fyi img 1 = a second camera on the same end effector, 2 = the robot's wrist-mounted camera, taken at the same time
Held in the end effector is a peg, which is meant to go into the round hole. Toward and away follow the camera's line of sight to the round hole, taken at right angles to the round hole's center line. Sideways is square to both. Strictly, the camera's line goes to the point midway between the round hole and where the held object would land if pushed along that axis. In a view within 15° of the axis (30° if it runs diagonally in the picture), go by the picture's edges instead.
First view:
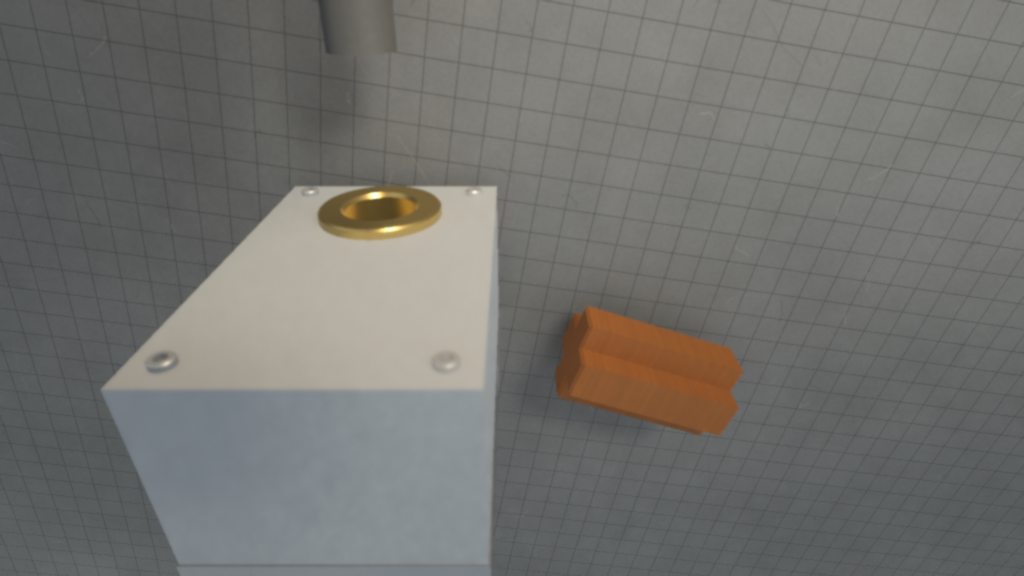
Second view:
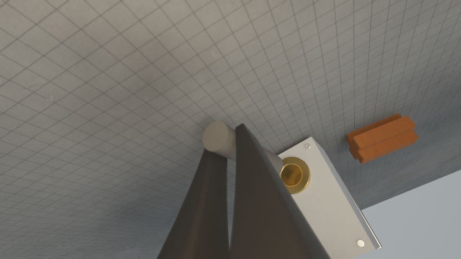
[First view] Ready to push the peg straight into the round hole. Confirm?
Yes. It's lined up and straight, so slide it straight in.
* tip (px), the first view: [361, 50]
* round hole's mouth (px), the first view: [380, 205]
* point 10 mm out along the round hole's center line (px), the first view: [375, 162]
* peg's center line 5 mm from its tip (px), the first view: [358, 22]
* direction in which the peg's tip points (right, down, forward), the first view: [0.00, 0.87, 0.49]
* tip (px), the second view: [272, 165]
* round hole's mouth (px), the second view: [290, 174]
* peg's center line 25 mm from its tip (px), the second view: [254, 156]
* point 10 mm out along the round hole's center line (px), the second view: [285, 172]
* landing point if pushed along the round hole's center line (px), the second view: [290, 174]
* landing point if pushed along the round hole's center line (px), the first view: [380, 205]
